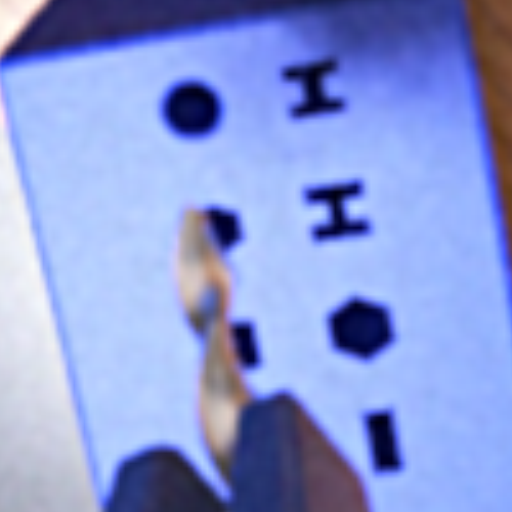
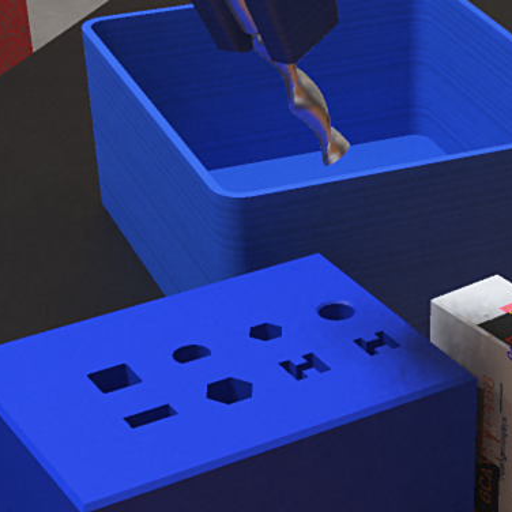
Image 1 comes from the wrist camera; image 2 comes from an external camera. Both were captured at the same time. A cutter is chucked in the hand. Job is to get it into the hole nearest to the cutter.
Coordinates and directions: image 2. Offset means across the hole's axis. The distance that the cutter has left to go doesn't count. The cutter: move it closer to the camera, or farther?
Farther

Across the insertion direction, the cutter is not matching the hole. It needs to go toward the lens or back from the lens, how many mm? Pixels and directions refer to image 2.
Back from the lens, 4.7 mm.

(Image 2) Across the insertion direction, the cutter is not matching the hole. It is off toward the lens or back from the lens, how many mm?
Toward the lens, 4.7 mm.

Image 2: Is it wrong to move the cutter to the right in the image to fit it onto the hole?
Yes

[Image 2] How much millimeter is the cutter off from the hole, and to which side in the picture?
0.9 mm to the right

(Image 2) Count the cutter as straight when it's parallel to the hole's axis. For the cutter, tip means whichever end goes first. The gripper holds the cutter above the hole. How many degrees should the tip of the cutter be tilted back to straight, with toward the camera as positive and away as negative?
+23.1°

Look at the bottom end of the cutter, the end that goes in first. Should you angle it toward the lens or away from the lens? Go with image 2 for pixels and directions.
toward

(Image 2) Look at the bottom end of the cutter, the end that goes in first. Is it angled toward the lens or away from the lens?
away

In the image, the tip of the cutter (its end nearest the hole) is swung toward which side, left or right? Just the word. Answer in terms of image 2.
right

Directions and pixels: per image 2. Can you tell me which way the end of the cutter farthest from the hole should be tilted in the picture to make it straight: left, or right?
Right
